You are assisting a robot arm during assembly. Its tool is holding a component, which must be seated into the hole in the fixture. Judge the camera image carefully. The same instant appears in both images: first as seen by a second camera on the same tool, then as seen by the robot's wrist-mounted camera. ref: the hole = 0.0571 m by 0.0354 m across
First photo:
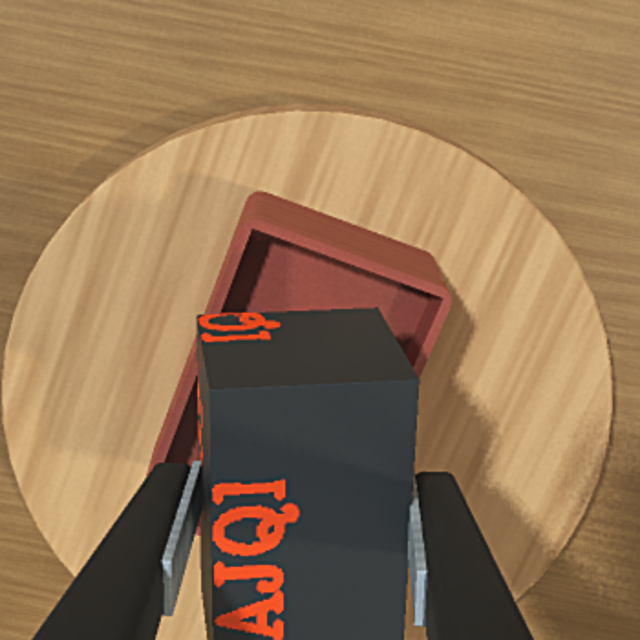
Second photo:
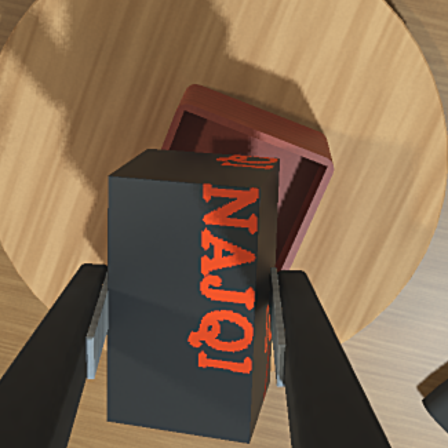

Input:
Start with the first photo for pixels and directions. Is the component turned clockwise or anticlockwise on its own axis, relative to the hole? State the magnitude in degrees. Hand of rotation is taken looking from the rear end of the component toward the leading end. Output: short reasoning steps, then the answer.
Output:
Across its leading end, its midline runs from (198, 457) to (371, 447)
Matched to the hole, that would run from (203, 429) to (365, 473)
So it's rolled about 20° anticlockwise
Answer: 20° anticlockwise
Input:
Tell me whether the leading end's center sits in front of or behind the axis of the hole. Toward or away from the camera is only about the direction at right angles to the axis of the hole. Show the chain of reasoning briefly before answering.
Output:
The first photo: leading end at (285, 452), hole at (290, 406)
The second photo: leading end at (209, 265), hole at (211, 245)
Let g be the gap along the axis, d the offset away from the first photo's camera, and s the offset to the right in the first photo
s ≈ -0.6 mm
In the first photo it looks 7.5 mm out along the axis: 0.39 g + 0.92 d = 7.5
In the second photo it looks 4.5 mm out along the axis: 0.38 g - 0.92 d + 0.12 s = 4.5
Solving: g = 15.7 mm, d = 1.5 mm
Answer: behind
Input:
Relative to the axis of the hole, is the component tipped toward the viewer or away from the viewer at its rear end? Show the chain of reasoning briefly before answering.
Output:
Leading end at (285, 452)
20 mm back along its center line: (304, 517)
If it were straight, that would be at (284, 509)
The difference has a component of 8.0 px away from the viewer
At about 5.99 px/mm, that's 8.0 / 5.99 = 1.3 mm
Its rear end leans asin(1.3 / 20) = 4° that way, so its leading end points toward the viewer
Answer: away
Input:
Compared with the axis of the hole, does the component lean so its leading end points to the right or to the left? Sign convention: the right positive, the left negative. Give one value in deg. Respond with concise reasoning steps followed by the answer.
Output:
Leading end at (285, 452)
20 mm back along its center line: (304, 517)
If it were straight, that would be at (284, 509)
The difference has a component of 20.0 px to the right
At about 6.67 px/mm, that's 20.0 / 6.67 = 3.0 mm
Its rear end leans asin(3.0 / 20) = 9° that way, so its leading end points to the left
Answer: -9
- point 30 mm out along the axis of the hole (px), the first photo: (289, 482)
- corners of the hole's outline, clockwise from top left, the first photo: (252, 228), (443, 298), (325, 569), (146, 508)
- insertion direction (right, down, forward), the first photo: [0.02, -0.29, 0.96]
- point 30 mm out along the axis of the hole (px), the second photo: (201, 299)
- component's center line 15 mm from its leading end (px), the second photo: (193, 289)
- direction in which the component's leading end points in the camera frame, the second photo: [0.26, -0.18, 0.95]
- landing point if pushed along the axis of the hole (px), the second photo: (213, 239)
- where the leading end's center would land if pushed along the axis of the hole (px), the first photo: (286, 414)
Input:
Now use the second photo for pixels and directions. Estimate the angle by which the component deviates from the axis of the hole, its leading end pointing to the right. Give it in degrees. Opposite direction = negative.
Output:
9
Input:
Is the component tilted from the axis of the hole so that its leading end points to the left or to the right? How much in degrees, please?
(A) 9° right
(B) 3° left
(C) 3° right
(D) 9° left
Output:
A
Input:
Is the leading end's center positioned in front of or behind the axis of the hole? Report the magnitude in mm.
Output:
1.6 mm in front
